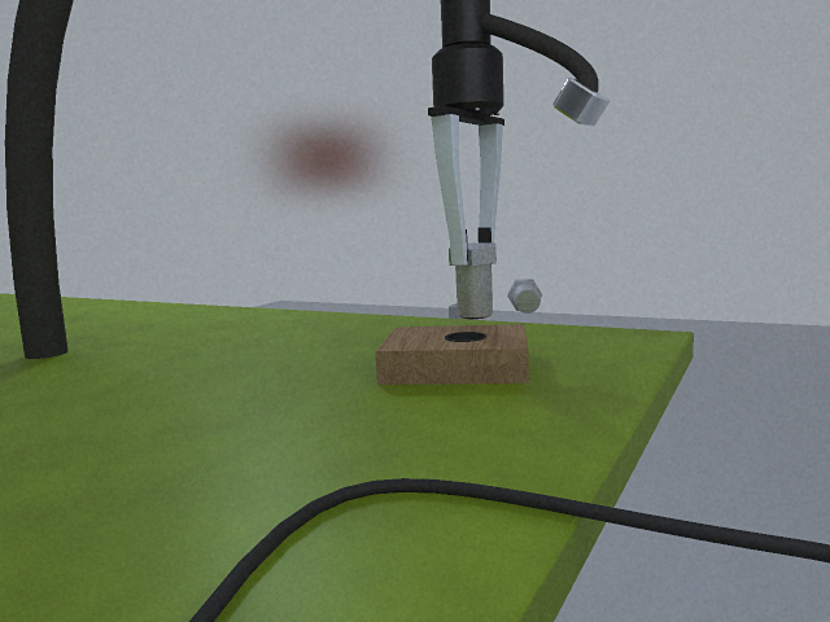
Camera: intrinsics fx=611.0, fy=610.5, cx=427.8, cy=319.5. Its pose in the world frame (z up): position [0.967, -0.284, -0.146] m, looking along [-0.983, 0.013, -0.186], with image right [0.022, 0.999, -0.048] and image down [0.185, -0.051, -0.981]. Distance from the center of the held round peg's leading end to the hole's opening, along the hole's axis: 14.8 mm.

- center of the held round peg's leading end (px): (475, 315)
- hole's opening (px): (465, 336)
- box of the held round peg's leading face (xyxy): [459, 312, 490, 319]
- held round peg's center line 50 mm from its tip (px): (473, 259)
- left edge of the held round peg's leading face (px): (459, 316)
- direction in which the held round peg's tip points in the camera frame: [0.06, 0.97, 0.24]
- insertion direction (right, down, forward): [0.05, 0.98, 0.19]
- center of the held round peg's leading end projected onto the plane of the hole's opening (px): (475, 331)

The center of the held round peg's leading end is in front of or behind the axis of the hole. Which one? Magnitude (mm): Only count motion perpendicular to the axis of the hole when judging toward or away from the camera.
Hard to tell from this view: somewhere between 13 mm behind and 35 mm behind. I'd look again from closer, or from another side.

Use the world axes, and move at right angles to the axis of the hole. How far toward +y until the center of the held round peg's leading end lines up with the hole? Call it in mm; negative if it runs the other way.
-11

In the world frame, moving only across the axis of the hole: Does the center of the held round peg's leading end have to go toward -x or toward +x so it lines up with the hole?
+x

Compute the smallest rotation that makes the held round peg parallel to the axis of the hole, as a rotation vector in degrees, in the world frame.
[-1, -3, 0]

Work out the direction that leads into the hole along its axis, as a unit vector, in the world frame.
[0.00, 0.00, -1.00]

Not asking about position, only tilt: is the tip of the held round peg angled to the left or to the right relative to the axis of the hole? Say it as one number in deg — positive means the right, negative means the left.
0.4

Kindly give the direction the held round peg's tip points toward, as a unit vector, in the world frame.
[-0.05, 0.01, -1.00]
